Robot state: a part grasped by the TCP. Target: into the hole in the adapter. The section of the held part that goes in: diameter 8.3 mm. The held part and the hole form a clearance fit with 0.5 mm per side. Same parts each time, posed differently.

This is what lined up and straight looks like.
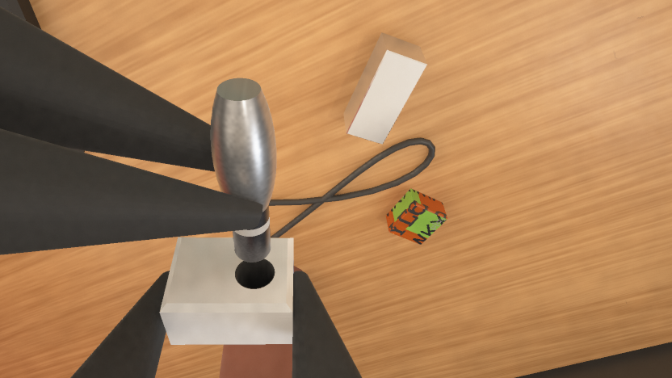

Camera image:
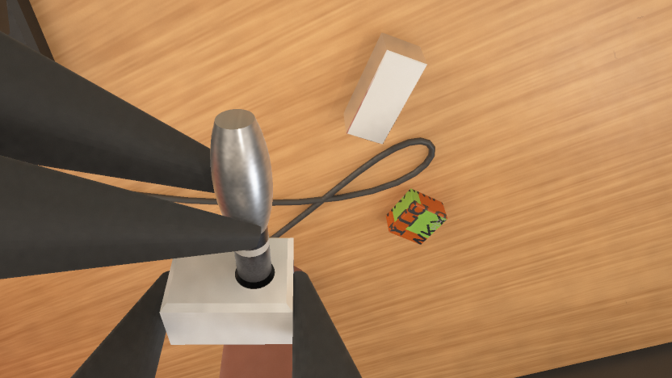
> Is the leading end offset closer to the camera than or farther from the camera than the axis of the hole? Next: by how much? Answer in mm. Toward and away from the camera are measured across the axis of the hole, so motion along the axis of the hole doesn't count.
0 mm
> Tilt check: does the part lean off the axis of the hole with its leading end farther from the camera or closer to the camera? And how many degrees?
4.0° closer
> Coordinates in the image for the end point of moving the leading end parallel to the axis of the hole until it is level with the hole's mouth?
(254, 272)
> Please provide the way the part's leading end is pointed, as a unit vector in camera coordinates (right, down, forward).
[0.00, 0.76, 0.65]
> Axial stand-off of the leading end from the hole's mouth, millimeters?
1 mm

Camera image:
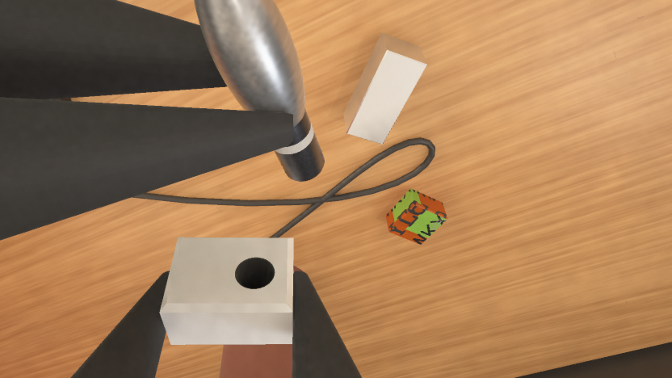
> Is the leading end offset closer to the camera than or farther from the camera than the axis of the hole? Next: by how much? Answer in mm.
1 mm farther
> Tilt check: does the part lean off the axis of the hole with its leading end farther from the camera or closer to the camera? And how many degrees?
11.4° farther
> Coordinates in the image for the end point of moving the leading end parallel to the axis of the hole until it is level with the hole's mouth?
(302, 267)
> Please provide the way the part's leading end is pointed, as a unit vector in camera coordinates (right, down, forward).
[0.25, 0.53, 0.81]
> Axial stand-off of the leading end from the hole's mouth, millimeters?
33 mm

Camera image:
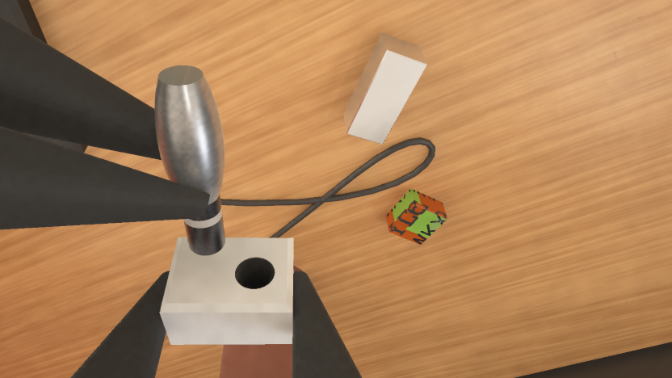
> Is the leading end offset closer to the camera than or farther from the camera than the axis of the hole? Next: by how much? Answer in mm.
3 mm farther
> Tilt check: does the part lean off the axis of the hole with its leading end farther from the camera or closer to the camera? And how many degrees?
2.1° closer
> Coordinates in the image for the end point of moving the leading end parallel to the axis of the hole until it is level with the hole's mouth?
(212, 269)
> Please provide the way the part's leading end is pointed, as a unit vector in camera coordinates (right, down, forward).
[-0.05, 0.74, 0.67]
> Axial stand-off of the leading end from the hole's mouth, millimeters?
10 mm

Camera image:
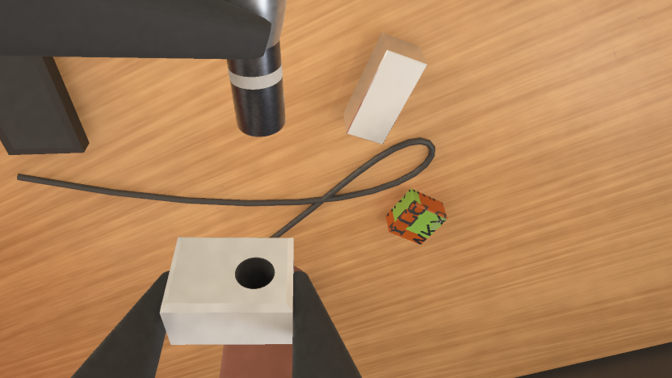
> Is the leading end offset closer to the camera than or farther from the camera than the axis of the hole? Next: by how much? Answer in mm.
4 mm closer
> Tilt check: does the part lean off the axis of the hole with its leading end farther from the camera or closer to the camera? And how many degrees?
0.5° closer
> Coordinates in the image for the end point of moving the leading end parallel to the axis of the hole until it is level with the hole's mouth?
(270, 285)
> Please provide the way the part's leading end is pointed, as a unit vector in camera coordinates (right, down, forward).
[0.01, 0.71, 0.70]
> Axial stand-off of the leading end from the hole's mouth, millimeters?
46 mm

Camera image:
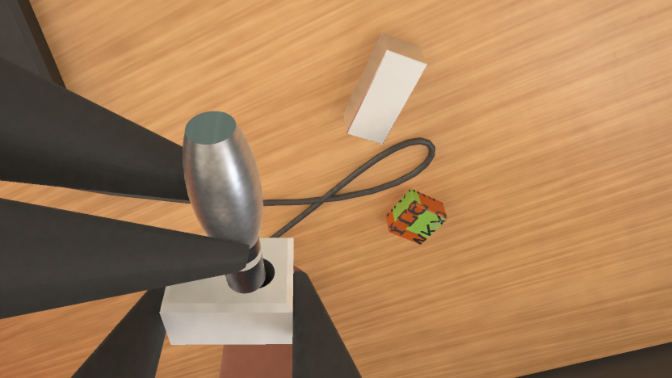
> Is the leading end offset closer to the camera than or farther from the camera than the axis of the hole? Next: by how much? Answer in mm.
9 mm closer
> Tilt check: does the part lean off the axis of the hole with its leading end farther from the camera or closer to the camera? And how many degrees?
5.2° farther
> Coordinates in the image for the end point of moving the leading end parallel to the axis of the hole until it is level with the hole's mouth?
(249, 306)
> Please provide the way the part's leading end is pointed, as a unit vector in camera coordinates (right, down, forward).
[0.01, 0.64, 0.77]
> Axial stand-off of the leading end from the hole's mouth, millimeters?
11 mm

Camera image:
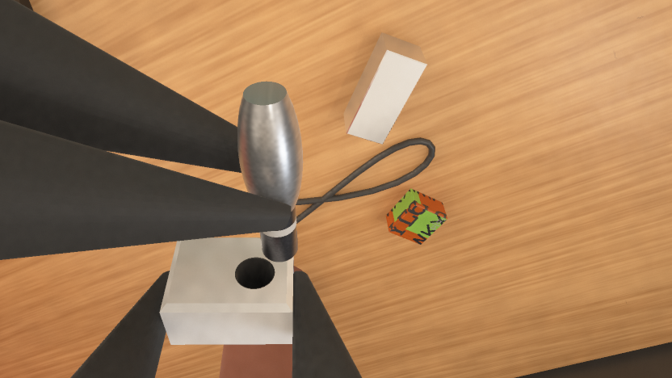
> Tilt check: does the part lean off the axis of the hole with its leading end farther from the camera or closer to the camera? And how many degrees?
0.9° farther
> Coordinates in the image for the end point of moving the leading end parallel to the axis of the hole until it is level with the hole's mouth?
(280, 271)
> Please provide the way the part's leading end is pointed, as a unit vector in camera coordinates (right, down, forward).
[0.01, 0.70, 0.72]
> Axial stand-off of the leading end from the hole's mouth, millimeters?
9 mm

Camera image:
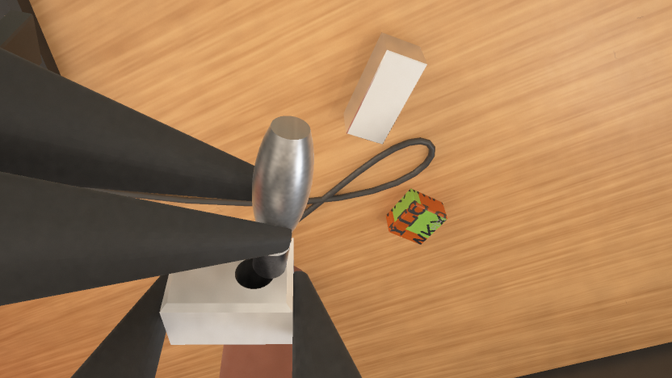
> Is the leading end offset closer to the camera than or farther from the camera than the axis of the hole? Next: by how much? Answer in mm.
1 mm farther
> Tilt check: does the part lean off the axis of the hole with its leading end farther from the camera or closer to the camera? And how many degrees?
1.3° farther
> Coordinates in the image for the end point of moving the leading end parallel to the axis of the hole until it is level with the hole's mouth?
(269, 267)
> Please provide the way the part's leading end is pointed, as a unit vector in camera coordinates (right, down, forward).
[-0.17, 0.70, 0.70]
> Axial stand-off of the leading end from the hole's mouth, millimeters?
1 mm
